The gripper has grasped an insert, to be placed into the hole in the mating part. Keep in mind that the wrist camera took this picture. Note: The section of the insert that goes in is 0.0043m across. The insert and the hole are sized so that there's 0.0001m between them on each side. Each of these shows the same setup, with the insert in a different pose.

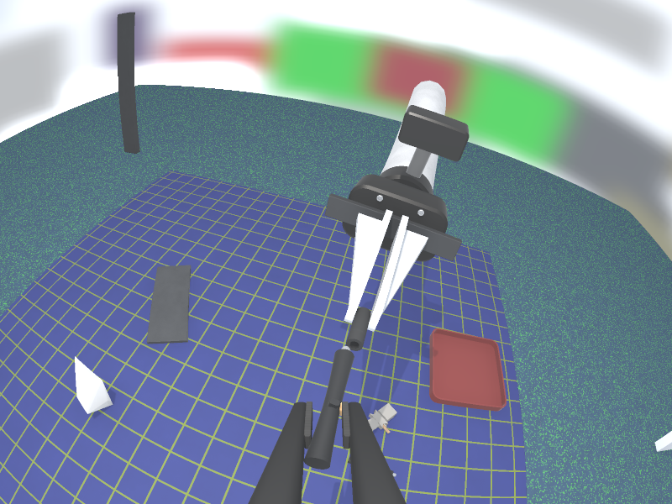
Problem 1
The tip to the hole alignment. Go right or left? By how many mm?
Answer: right, 3.1 mm
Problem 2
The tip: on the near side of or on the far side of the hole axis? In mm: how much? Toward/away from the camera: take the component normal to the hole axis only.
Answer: far side, 2.1 mm

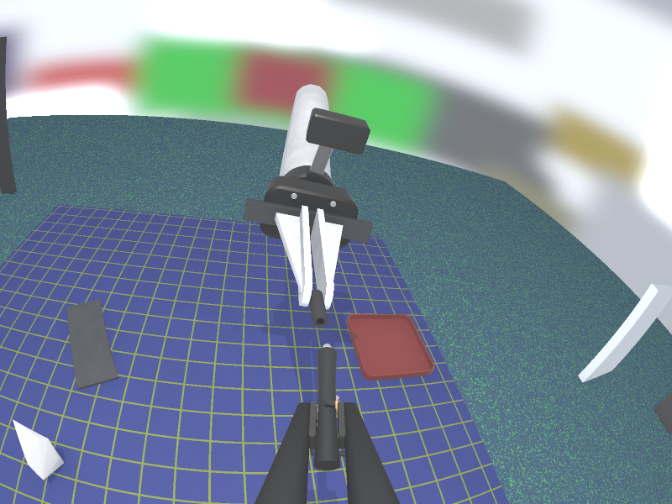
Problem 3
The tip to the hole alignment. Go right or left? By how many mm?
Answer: left, 1.0 mm
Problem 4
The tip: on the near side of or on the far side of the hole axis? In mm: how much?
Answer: near side, 1.6 mm

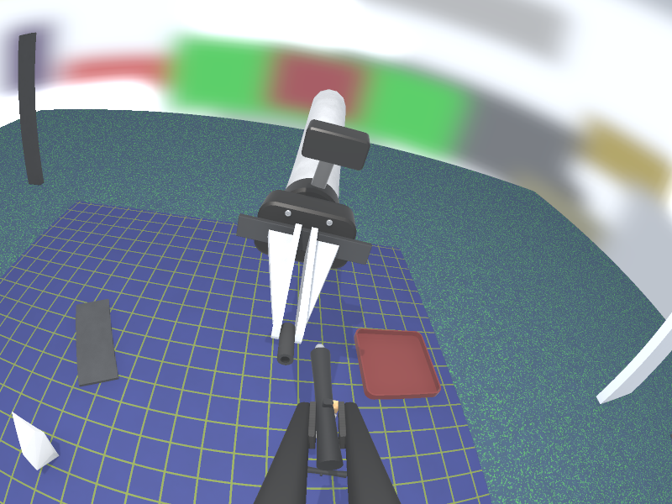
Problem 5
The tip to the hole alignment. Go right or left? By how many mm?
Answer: left, 15.9 mm
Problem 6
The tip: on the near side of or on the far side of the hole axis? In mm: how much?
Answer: near side, 10.3 mm

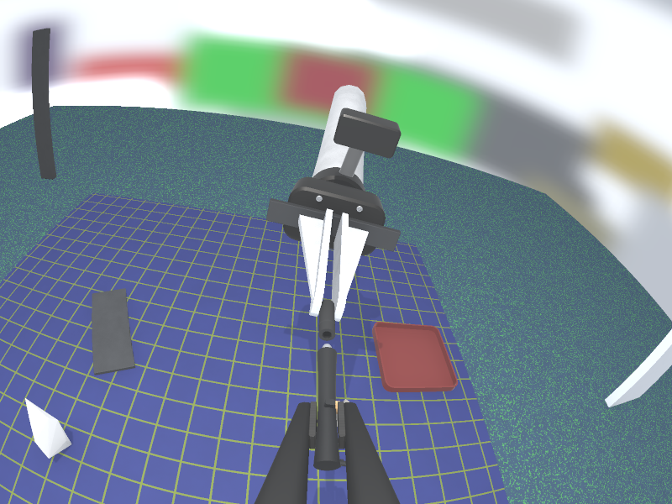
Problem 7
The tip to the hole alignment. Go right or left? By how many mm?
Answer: 0.0 mm
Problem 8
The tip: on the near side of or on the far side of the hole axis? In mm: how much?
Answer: 0.0 mm

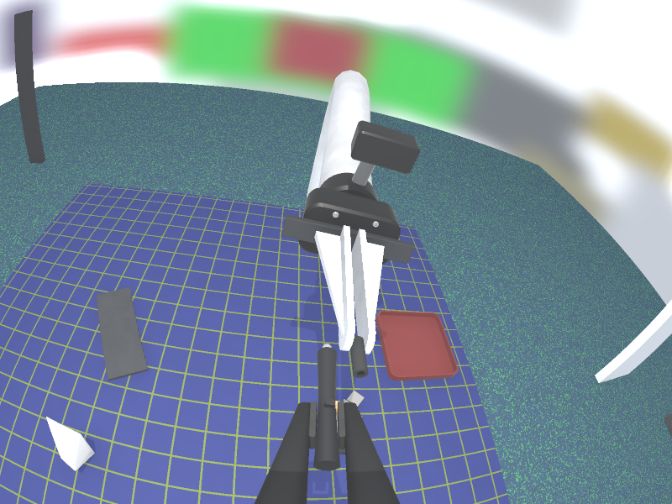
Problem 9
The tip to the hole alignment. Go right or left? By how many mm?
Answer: right, 15.2 mm
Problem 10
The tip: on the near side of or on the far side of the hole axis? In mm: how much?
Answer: near side, 26.6 mm

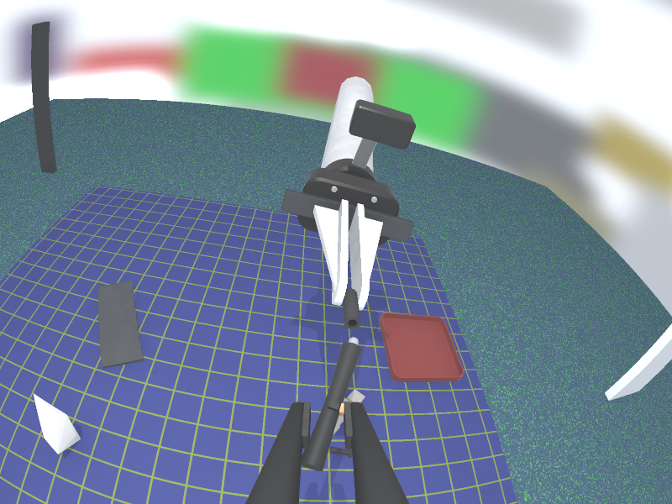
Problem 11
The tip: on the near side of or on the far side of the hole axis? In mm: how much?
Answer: near side, 3.6 mm

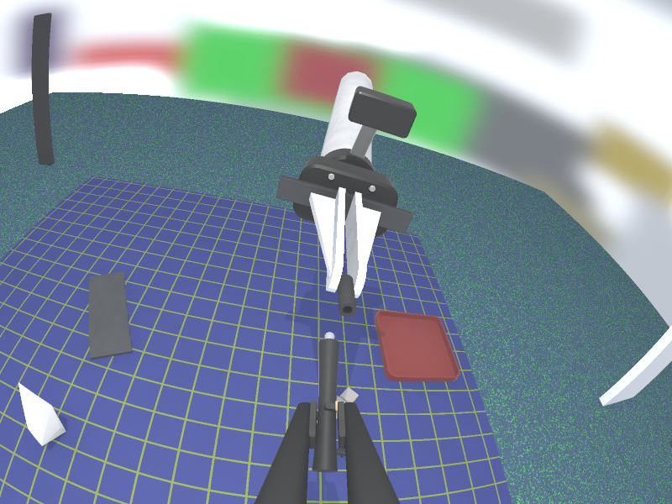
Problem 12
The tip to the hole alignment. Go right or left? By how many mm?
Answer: right, 8.4 mm
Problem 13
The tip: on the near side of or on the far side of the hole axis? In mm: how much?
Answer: far side, 5.5 mm

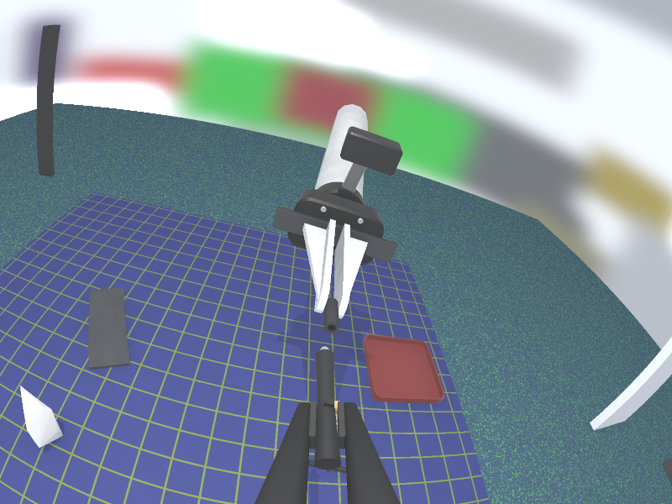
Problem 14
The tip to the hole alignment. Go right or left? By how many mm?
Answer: right, 3.6 mm
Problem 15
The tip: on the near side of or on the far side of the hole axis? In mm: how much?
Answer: near side, 4.9 mm
